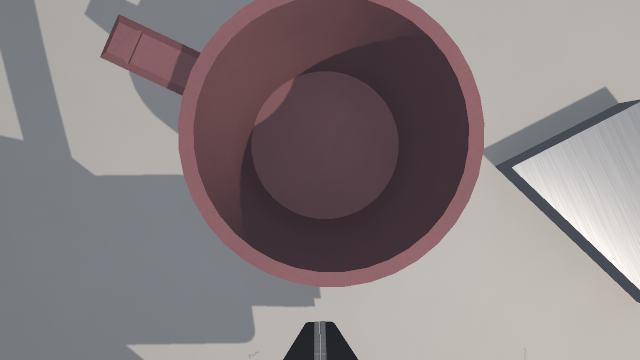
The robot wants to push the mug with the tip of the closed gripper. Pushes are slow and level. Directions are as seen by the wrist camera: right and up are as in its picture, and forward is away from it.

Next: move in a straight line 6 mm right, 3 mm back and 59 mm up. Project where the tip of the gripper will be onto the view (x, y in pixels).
[333, 182]

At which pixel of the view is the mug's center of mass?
[309, 135]

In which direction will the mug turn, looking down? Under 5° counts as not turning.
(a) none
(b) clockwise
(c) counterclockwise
c
